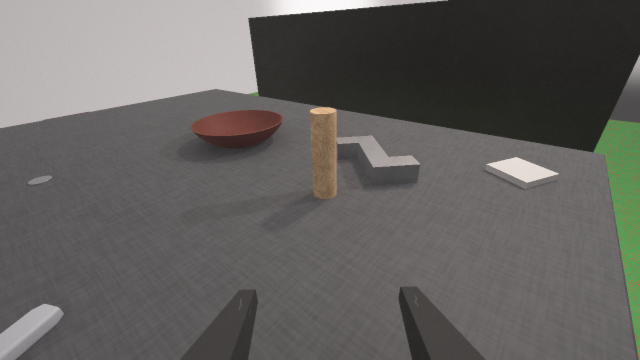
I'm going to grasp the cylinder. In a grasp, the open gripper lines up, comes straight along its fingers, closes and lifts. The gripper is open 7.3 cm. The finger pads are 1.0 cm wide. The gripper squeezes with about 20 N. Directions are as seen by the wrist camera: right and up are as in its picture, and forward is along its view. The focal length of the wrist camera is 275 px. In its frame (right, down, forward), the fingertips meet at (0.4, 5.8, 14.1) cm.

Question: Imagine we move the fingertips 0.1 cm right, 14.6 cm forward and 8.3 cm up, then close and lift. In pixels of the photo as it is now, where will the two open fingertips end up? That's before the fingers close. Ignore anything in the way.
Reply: (290, 156) and (360, 154)

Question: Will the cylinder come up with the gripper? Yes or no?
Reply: No
